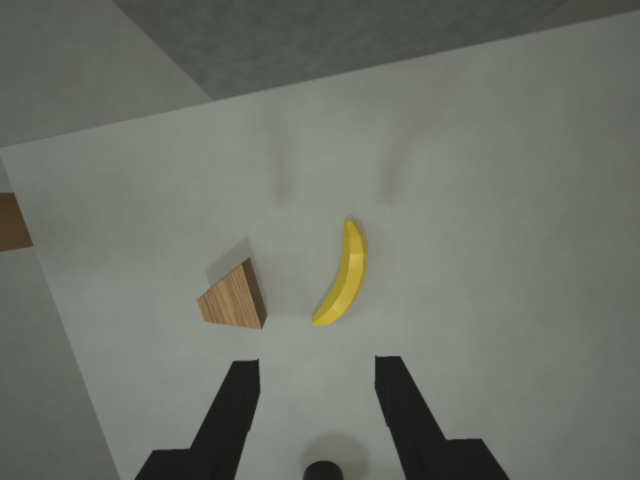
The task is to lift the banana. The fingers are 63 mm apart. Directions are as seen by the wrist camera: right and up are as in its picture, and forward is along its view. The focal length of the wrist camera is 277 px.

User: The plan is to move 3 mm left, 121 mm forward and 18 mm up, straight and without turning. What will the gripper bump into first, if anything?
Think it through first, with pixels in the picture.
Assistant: Path of the gripper's tip: (317, 373) to (315, 295)
Height above the table: 133 mm to 11 mm
After 111 mm, a finger hits the banana at (349, 289).
Answer: The banana
